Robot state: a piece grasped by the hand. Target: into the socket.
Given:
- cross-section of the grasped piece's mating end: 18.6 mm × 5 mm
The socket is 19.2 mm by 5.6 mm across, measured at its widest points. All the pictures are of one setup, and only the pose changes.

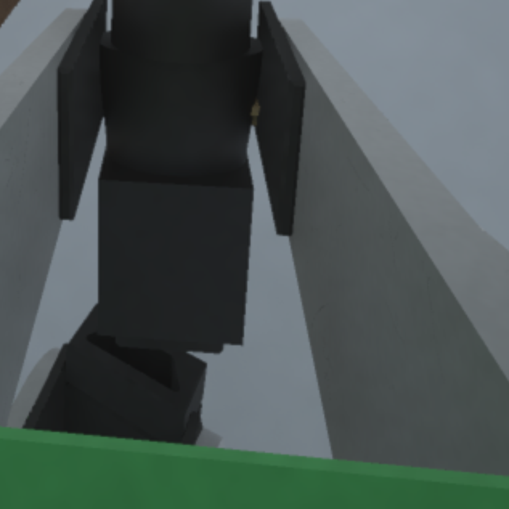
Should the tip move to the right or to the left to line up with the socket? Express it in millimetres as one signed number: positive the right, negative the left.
-6
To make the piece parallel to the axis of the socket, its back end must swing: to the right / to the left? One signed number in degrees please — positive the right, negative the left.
+3
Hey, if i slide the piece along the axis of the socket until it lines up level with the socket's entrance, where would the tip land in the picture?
(166, 366)

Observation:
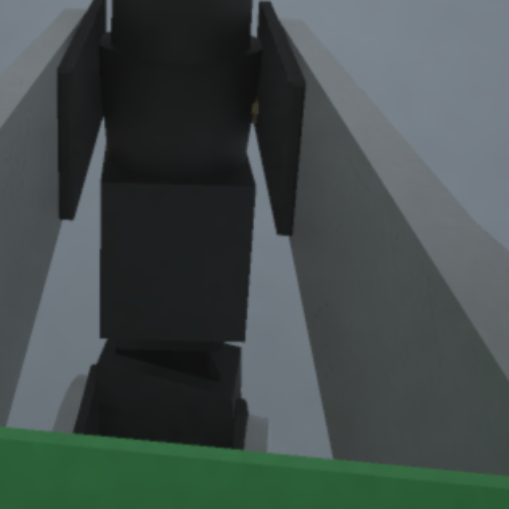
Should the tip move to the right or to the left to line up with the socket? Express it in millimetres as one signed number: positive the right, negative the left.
0
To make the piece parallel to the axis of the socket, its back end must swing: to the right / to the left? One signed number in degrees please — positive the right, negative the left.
-3
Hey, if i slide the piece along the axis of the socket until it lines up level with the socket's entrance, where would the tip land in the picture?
(170, 352)

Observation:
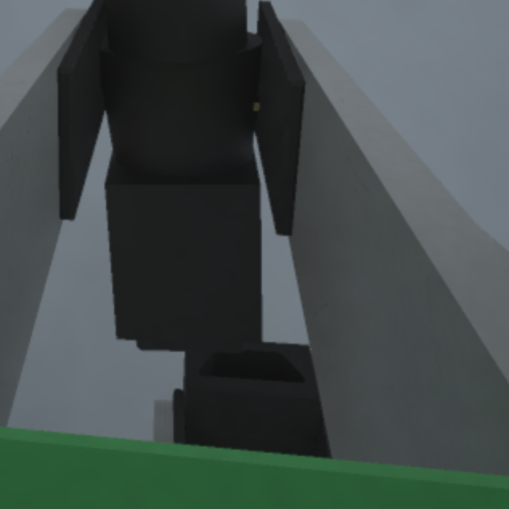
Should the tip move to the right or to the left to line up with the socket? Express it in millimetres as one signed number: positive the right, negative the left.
+11
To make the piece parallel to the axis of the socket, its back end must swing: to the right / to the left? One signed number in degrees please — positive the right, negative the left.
+4
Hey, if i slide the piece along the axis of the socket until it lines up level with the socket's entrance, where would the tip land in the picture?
(188, 381)

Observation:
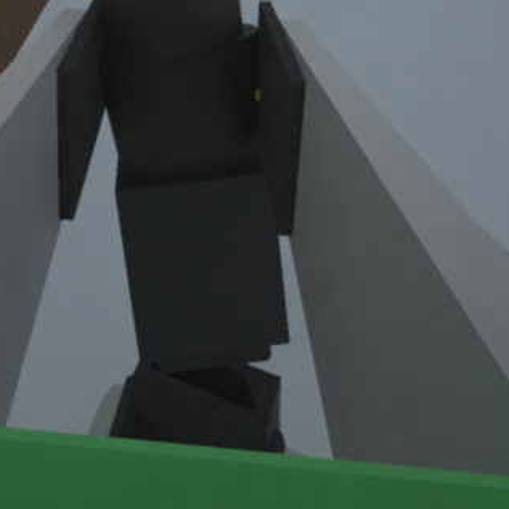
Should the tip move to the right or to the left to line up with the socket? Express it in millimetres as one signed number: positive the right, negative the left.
-2
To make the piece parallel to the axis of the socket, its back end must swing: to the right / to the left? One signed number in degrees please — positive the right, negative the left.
+5
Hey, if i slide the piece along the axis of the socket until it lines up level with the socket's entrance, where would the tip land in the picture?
(214, 384)
